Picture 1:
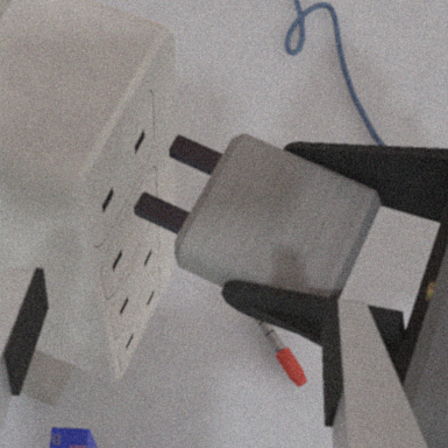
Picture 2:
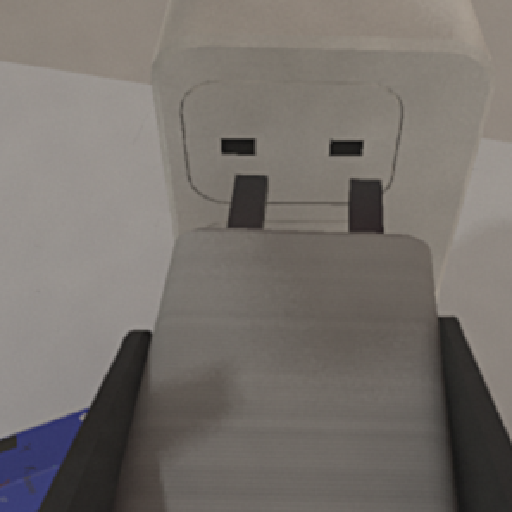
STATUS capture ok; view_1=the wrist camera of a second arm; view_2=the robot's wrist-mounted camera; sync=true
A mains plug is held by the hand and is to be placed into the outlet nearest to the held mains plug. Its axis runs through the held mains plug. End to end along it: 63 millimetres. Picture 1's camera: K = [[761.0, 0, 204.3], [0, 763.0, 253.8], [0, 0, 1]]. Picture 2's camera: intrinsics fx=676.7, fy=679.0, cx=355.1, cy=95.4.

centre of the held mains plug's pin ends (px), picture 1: (155, 173)
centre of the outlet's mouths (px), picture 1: (124, 170)
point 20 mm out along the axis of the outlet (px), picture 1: (186, 193)
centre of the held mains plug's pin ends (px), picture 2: (309, 181)
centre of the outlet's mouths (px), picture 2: (292, 147)
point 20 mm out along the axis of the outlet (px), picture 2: (292, 225)
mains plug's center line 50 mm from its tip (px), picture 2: (291, 451)
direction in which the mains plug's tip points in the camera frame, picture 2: [0.00, -0.66, 0.75]
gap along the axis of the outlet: 9 mm
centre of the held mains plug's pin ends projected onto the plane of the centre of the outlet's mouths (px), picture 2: (308, 150)
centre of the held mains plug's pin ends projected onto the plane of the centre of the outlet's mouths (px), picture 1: (128, 163)
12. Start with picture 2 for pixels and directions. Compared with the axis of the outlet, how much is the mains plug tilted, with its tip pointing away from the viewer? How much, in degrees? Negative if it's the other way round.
-1
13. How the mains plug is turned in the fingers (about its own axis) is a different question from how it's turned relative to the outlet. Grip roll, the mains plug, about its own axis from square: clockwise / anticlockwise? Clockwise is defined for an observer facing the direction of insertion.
clockwise
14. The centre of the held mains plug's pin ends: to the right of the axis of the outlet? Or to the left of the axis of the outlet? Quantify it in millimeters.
right, 3 mm
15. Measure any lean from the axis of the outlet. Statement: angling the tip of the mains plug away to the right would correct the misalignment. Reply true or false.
false
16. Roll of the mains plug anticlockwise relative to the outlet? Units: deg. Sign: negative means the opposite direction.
1
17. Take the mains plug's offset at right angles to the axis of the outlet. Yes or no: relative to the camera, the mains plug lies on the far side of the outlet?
Yes
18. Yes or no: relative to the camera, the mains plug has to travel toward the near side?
Yes
